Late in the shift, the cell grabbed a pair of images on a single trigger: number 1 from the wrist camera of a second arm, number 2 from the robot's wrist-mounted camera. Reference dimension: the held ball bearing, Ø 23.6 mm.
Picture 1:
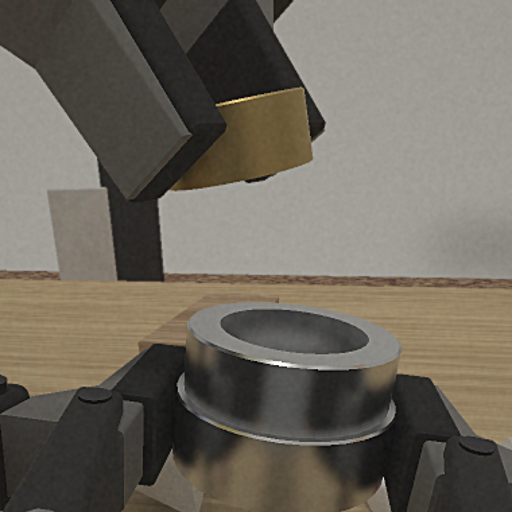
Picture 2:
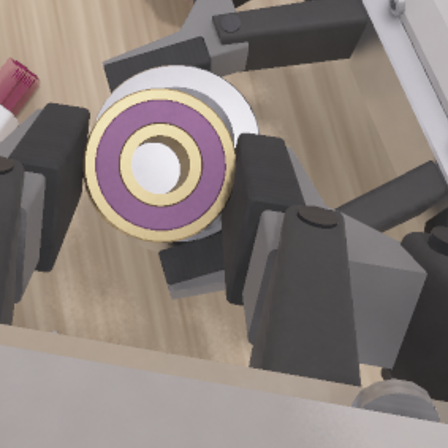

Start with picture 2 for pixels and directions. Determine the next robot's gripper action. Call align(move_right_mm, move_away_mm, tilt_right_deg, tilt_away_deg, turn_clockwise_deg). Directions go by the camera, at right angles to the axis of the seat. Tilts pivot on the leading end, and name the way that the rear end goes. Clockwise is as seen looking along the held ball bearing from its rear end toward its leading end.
align(4.4, 12.8, -8, 15, 0)

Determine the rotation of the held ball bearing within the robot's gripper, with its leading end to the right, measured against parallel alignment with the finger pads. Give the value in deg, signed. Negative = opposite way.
-6

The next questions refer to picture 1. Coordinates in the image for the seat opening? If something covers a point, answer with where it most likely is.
(294, 328)

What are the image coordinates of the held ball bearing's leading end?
(239, 173)

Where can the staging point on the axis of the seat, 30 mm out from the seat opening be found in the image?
(320, 126)

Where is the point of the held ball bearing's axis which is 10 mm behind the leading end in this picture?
(226, 103)

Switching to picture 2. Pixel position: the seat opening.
(174, 141)

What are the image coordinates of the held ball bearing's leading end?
(153, 169)

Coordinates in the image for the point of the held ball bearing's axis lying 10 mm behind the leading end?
(160, 164)

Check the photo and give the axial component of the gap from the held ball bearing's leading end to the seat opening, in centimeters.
2.25

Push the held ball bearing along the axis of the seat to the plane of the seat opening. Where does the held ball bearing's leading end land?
(159, 203)

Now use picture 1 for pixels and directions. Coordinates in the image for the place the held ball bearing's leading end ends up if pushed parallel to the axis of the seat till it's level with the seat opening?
(229, 310)

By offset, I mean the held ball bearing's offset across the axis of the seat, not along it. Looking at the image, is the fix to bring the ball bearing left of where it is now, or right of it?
The fix is to bring it right.

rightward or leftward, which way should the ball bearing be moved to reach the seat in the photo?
rightward
